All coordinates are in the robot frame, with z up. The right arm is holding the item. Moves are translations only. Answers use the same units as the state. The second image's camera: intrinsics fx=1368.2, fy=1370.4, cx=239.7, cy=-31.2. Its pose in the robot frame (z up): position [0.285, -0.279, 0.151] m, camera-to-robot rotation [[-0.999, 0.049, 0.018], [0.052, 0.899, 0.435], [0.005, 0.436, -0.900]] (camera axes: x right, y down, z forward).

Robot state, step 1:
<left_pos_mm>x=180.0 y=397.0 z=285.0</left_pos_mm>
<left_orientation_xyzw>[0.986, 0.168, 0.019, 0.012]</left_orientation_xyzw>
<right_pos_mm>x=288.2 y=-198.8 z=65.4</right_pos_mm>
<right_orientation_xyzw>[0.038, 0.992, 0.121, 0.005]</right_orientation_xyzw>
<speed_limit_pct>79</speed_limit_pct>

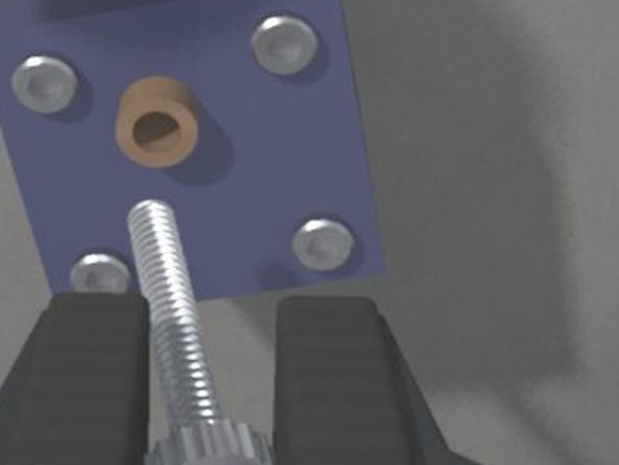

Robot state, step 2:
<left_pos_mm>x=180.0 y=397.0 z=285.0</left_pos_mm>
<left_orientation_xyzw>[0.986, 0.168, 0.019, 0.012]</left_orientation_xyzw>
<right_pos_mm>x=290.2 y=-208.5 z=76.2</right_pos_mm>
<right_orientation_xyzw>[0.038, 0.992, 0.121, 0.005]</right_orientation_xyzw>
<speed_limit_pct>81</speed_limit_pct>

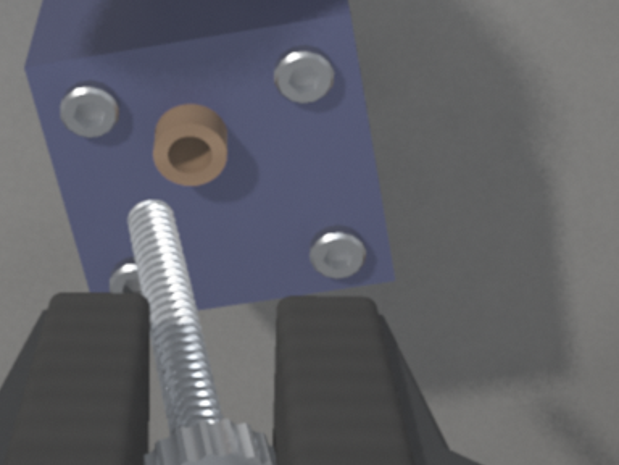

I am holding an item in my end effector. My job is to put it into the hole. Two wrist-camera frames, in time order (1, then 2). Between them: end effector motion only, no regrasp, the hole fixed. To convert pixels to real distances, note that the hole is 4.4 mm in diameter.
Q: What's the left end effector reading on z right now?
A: 285.0 mm
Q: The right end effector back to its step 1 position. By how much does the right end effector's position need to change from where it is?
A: x=-2.0 y=9.7 z=-10.8
